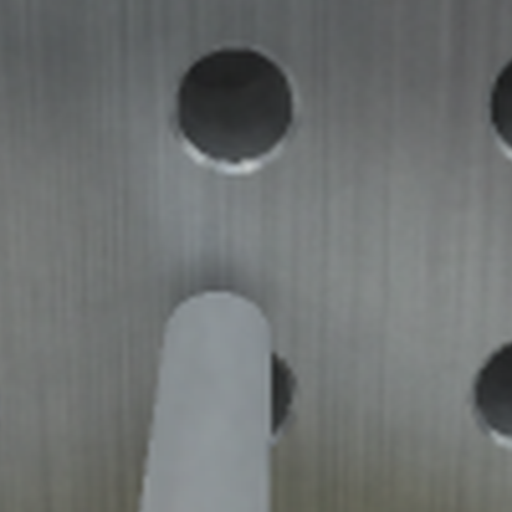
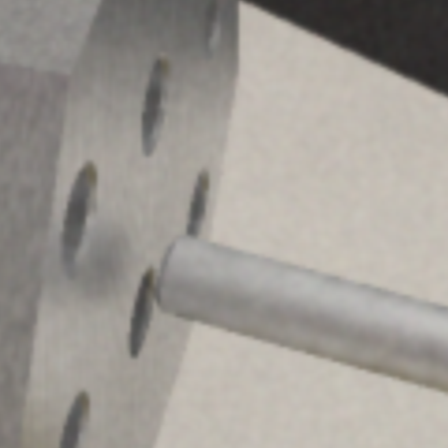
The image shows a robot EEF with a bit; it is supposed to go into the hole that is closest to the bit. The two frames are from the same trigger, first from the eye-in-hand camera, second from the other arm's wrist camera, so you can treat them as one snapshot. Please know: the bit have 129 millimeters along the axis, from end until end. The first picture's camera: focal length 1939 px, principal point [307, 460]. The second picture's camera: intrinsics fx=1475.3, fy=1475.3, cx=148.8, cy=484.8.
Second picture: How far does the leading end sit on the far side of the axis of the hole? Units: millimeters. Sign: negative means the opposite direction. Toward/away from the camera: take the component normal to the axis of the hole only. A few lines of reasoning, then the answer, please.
The second picture: leading end at [166, 271], hole at [142, 312]
The first picture: leading end at [218, 337], hole at [237, 400]
Let g be the gap along the axis, d the offset away from the second picture's camera, and s the offset downward in the second picture
s ≈ -6.6 mm
In the second picture it looks 2.3 mm out along the axis: 0.98 g + 0.2 d = 2.3
In the first picture it looks -1.3 mm across the axis (right is positive): 0.78 d - 0.62 s = -1.3
Solving: g = 3.8 mm, d = -6.9 mm
=> -6.9
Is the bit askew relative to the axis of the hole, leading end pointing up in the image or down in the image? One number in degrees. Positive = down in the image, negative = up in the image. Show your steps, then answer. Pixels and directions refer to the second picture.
Leading end at [166, 271]
30 mm back along its center line: [362, 326]
If it were straight, that would be at [366, 311]
The difference has a component of 15.4 px down in the image
At about 7.02 px/mm, that's 15.4 / 7.02 = 2.2 mm
Its rear end leans asin(2.2 / 30) = 4° that way, so its leading end points up in the image
=> -4
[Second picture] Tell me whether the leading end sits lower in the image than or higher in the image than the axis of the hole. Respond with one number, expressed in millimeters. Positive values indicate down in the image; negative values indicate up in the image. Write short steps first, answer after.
Leading end at [166, 271], hole at [142, 312]
Gap along the axis ≈ 3.8 mm
Pushed straight in, it lands at [141, 267]
Its miss has a component of 44.3 px up in the image
Scale that way ≈ 6.7 px/mm
Offset = 44.3 / 6.7 = 6.6 mm
=> -6.6
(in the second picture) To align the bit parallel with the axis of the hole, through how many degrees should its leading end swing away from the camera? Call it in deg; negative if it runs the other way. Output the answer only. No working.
-2
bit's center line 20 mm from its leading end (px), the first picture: [212, 417]
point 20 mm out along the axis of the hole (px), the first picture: [245, 475]
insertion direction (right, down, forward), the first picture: [-0.08, -0.42, 0.90]
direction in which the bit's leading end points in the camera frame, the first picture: [-0.01, -0.46, 0.89]
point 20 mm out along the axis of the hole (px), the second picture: [269, 338]
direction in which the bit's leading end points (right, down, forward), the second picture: [-0.94, -0.29, 0.20]
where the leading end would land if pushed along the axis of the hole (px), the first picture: [217, 324]
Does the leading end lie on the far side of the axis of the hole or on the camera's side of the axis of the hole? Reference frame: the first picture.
camera's side
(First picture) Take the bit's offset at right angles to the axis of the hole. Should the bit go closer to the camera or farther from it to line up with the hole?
Farther
